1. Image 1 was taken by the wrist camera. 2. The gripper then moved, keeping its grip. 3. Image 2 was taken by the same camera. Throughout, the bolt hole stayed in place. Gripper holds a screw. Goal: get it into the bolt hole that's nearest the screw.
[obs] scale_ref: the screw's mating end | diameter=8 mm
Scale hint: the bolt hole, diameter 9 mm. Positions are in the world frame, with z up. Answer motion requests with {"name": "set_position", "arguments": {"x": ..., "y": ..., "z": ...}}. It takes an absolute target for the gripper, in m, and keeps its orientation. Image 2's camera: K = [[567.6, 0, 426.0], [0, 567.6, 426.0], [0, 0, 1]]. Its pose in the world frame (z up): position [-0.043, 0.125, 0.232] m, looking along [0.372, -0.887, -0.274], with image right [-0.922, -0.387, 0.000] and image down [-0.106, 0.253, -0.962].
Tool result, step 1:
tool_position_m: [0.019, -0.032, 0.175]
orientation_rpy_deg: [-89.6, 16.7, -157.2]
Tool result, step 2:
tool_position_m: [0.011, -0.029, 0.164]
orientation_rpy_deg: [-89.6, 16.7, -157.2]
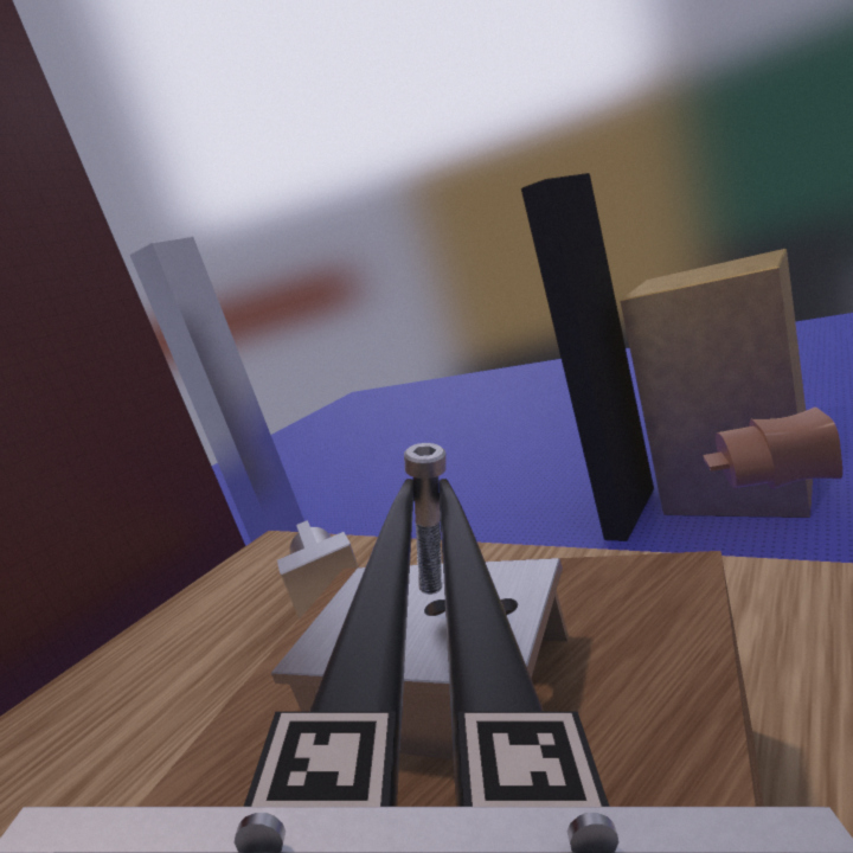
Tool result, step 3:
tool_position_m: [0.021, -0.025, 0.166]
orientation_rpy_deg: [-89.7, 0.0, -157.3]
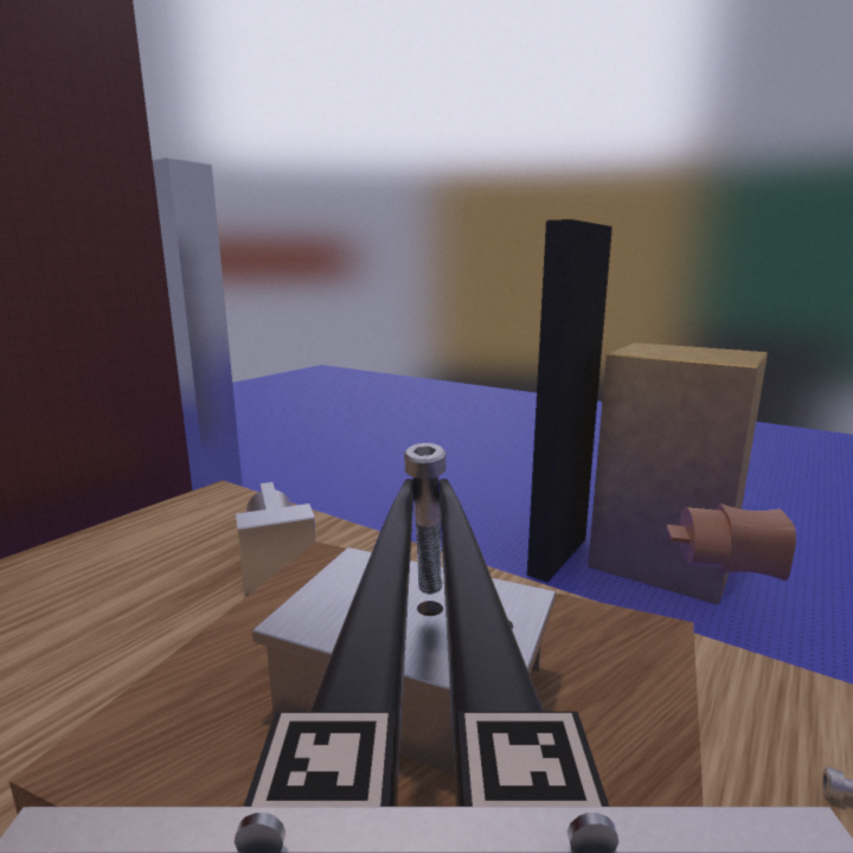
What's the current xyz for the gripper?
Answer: [0.021, -0.025, 0.166]

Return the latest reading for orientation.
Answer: [-89.7, 0.0, -157.3]

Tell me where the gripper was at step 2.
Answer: [0.011, -0.029, 0.164]

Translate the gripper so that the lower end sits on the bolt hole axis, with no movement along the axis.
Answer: {"name": "set_position", "arguments": {"x": 0.021, "y": -0.025, "z": 0.166}}

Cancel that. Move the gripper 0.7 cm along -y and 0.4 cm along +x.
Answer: {"name": "set_position", "arguments": {"x": 0.025, "y": -0.032, "z": 0.166}}
